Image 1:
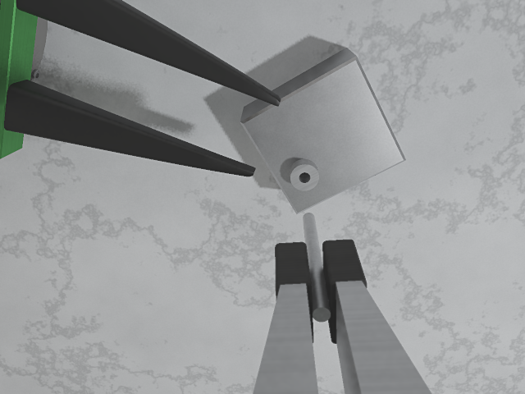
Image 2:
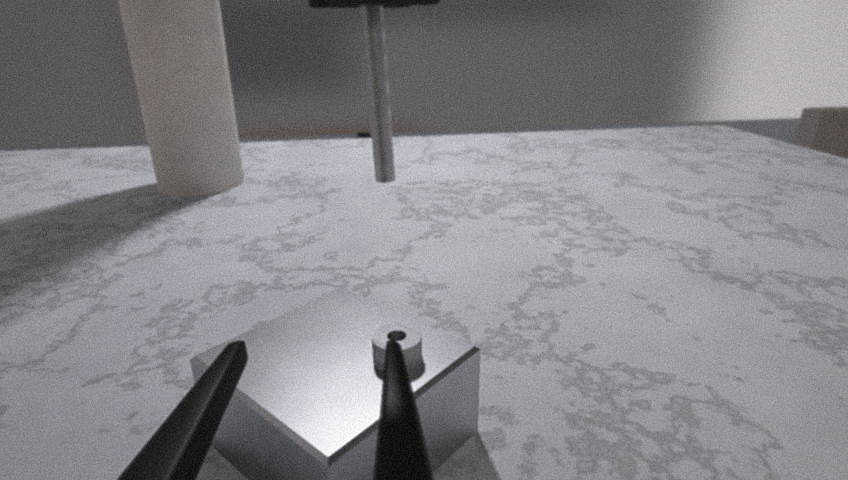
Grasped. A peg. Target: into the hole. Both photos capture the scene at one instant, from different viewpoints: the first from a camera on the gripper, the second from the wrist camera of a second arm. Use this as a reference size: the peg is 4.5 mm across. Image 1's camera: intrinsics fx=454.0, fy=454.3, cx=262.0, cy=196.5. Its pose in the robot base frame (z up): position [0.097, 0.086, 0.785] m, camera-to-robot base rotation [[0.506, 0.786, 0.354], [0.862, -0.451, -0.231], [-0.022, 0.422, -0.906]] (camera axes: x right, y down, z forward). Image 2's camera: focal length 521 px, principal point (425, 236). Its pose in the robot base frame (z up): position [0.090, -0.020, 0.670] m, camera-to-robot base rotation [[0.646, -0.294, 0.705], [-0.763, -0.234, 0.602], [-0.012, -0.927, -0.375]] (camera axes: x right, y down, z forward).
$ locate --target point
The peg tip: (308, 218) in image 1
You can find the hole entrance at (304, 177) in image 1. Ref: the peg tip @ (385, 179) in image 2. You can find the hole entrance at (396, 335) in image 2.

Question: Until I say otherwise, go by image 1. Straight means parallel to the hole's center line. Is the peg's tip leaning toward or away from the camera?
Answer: It's leaning away from the camera.

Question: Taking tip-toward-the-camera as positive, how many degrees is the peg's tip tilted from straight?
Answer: -3 degrees

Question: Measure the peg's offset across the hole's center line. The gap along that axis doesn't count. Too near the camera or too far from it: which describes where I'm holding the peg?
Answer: Too near the camera.

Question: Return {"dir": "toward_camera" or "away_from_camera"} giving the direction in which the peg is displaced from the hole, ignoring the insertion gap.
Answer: {"dir": "toward_camera"}

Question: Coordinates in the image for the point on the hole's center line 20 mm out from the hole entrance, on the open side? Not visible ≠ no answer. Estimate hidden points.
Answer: (307, 196)

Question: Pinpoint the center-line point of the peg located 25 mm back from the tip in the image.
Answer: (313, 252)

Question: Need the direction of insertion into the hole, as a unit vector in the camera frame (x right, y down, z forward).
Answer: [0.02, -0.42, 0.91]

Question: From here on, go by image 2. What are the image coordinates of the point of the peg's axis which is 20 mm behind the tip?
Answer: (377, 87)

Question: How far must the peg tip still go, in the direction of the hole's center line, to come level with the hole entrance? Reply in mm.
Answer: 41.6 mm

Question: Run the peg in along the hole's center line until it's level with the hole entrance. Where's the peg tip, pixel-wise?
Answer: (392, 339)

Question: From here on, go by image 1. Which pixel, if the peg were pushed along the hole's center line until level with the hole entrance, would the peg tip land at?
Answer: (302, 174)
